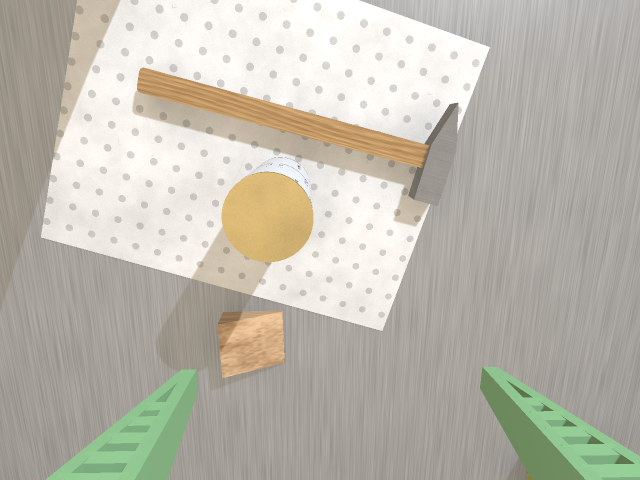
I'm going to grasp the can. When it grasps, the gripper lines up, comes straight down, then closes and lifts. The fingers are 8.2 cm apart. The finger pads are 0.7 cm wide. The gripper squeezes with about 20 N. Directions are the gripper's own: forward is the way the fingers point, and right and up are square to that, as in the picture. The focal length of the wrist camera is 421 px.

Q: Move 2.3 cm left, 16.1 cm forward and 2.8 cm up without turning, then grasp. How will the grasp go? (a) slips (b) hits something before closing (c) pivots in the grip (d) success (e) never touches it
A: d
